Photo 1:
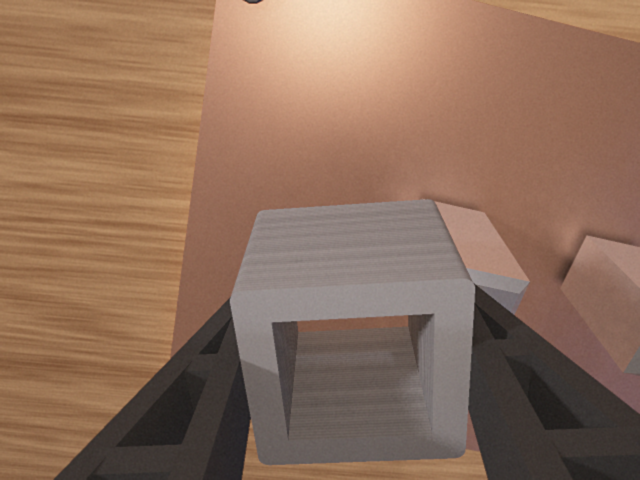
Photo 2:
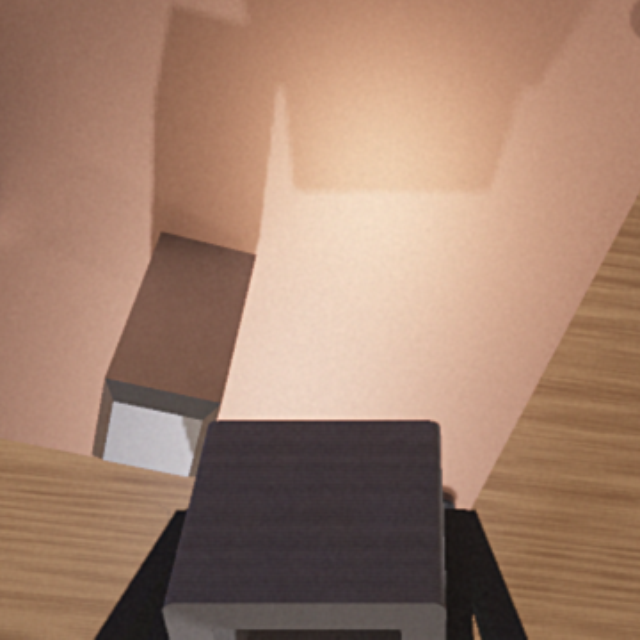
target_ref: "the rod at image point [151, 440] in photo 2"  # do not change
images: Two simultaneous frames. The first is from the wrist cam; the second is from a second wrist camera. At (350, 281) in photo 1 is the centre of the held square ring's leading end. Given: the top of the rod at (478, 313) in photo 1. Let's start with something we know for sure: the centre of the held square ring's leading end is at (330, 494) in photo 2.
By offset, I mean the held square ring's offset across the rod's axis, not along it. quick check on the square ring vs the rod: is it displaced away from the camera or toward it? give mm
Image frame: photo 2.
away from the camera, 3 mm
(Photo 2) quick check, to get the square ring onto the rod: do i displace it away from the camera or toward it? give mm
toward the camera, 3 mm
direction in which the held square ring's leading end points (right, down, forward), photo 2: [0.00, -0.57, 0.82]
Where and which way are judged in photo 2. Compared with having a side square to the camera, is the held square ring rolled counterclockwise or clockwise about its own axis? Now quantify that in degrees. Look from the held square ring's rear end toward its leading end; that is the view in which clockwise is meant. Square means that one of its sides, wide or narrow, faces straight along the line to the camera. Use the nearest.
6.6° counterclockwise
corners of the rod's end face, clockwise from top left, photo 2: (113, 401), (202, 420), (187, 476), (103, 459)
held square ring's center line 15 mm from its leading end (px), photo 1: (354, 348)
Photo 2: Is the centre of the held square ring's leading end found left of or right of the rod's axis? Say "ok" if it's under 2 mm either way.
right
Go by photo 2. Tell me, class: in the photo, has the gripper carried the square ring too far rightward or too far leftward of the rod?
It has carried it too far rightward.
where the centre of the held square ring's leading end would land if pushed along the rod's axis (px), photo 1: (349, 277)
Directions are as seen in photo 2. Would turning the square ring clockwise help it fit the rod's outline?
Yes.
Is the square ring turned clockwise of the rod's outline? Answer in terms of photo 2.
No.
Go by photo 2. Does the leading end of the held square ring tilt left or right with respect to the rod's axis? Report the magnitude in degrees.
0.0°
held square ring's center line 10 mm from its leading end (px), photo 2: (322, 576)
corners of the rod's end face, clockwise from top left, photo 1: (459, 280), (519, 293), (496, 343), (438, 331)
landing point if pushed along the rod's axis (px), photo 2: (331, 486)
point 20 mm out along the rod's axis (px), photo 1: (522, 413)
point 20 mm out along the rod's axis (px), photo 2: (98, 616)
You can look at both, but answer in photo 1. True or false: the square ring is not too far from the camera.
True
